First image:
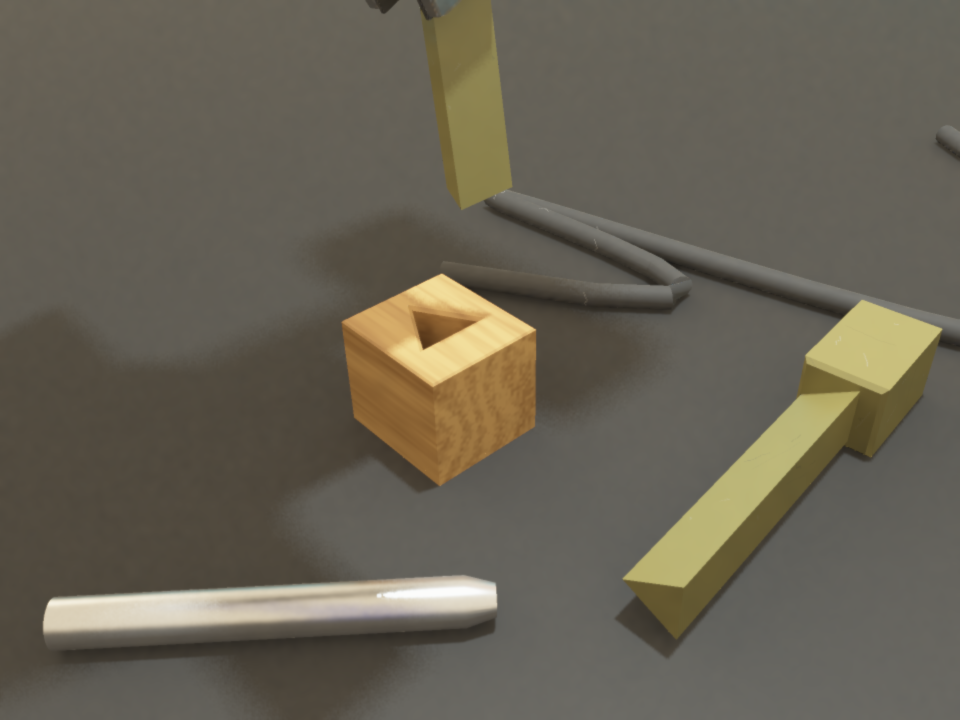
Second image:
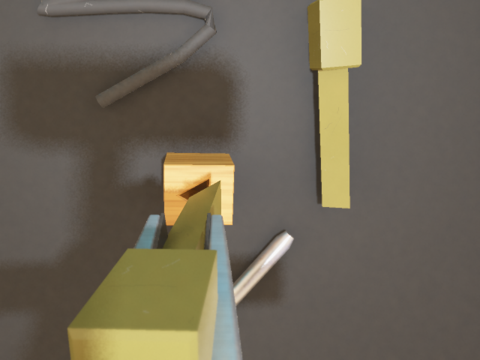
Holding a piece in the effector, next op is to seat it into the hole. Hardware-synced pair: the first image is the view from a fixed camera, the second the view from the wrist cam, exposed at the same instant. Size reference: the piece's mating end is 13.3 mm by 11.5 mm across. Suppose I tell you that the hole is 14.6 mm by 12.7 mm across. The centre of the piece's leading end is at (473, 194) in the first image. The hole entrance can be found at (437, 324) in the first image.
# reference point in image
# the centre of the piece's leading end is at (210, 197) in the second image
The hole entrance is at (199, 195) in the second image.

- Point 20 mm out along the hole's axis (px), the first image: (432, 238)
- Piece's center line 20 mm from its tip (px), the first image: (459, 89)
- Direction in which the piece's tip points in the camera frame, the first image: [0.12, 0.87, 0.49]
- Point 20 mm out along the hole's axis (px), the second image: (200, 211)
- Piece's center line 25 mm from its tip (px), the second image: (201, 221)
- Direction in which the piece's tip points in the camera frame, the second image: [0.04, -0.24, 0.97]
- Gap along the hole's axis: 27.7 mm
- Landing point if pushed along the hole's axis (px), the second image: (207, 178)
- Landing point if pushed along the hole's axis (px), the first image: (477, 316)
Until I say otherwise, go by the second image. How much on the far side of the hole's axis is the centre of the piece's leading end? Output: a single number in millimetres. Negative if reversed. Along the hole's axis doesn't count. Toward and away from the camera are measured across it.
-7.3
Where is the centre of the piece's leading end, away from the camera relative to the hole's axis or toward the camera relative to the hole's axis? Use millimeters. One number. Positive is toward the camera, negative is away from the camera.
7.3
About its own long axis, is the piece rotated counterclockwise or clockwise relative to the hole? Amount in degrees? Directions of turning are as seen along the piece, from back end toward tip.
2° counterclockwise
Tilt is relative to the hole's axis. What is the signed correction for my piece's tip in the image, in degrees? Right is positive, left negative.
-9°
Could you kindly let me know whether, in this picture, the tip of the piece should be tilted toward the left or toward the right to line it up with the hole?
The tip should be tilted toward the left.
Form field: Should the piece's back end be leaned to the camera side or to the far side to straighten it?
The back end should be leaned 2° to the far side.
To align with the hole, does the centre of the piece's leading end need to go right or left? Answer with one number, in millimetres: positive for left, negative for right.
4.4
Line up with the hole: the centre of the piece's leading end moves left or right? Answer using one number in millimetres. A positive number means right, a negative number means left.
-4.4
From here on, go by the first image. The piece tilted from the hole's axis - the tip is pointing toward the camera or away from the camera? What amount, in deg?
7° toward
